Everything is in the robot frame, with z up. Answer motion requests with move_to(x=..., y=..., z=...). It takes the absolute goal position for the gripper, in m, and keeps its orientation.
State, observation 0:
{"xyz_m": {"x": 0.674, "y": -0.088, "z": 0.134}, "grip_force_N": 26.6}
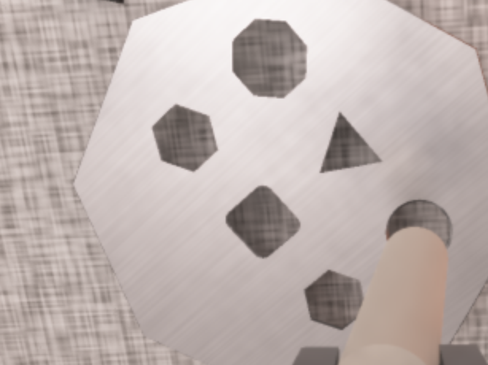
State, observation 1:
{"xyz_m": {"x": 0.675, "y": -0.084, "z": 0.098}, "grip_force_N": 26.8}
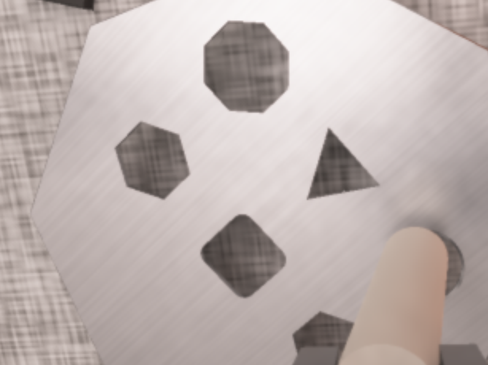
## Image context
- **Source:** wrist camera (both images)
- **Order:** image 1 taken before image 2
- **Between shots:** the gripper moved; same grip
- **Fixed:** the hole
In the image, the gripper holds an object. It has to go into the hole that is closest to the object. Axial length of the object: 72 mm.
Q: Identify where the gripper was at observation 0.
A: {"x": 0.674, "y": -0.088, "z": 0.134}
